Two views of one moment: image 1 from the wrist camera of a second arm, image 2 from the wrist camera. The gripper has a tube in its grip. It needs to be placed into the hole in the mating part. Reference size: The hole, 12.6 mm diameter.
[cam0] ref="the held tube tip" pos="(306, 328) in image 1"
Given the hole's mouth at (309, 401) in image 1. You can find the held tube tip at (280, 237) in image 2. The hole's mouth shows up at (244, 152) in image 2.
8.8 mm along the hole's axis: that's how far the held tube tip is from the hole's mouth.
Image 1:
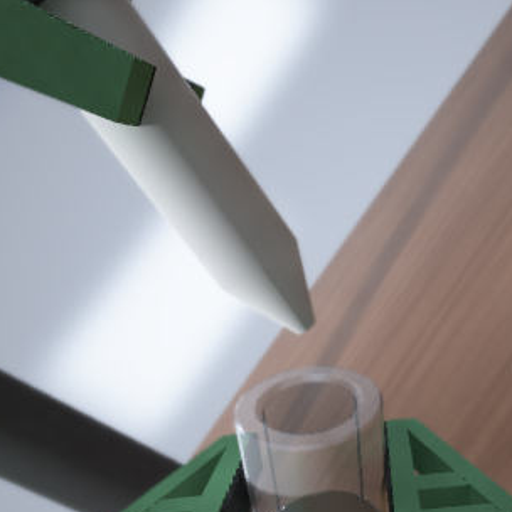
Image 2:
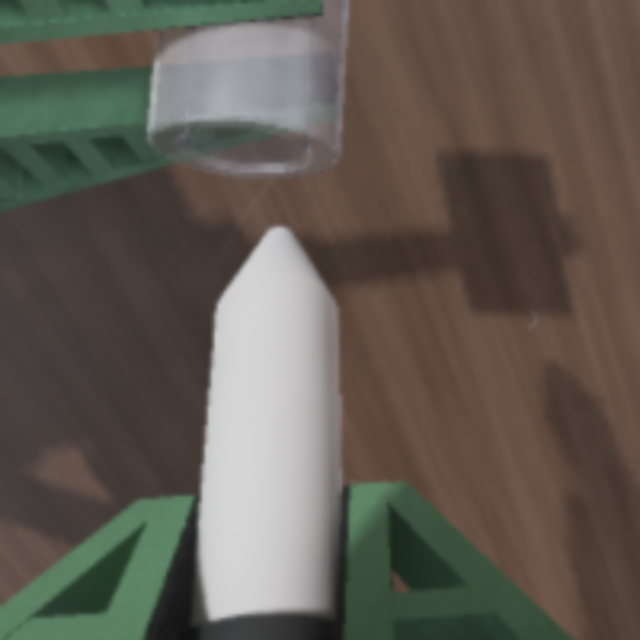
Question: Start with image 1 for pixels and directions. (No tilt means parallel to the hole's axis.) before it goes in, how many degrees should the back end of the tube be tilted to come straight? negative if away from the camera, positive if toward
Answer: +11°
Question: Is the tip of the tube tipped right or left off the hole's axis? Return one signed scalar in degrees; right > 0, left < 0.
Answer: 29
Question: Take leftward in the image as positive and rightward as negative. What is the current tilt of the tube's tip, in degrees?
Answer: -29°
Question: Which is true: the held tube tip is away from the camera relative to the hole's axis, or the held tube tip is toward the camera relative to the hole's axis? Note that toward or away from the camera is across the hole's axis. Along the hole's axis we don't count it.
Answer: Away
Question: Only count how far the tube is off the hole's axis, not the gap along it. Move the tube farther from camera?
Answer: No
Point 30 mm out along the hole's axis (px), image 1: (281, 165)
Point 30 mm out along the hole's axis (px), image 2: (222, 446)
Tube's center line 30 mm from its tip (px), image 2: (272, 502)
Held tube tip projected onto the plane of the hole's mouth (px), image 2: (286, 154)
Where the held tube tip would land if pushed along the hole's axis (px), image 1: (313, 384)
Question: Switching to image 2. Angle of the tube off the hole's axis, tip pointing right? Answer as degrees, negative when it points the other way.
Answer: -1
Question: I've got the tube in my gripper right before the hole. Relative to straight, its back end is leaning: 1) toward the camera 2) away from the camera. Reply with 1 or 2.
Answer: 1
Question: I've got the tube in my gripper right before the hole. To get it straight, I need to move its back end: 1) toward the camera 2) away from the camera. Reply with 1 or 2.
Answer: 2
